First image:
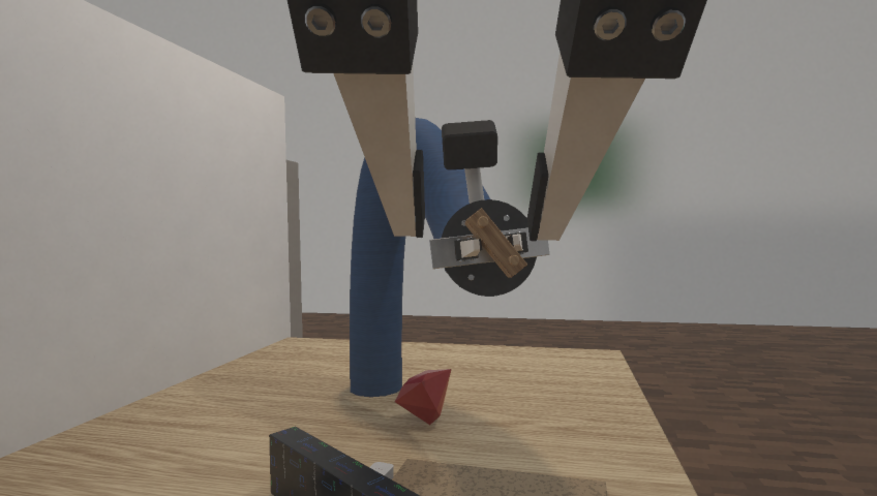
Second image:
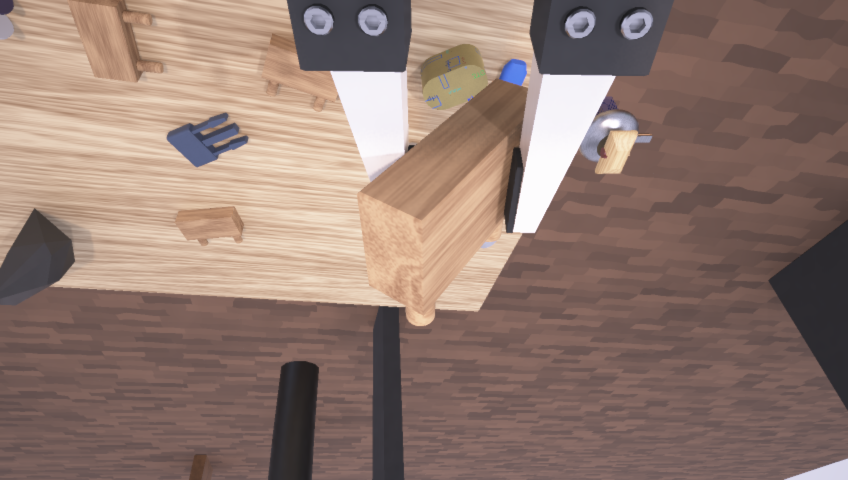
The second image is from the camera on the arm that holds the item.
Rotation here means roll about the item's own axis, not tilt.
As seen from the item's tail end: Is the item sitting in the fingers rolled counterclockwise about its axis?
no
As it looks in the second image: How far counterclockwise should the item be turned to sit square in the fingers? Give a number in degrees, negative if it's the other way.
32
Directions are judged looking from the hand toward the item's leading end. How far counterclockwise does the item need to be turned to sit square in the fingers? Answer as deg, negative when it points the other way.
32
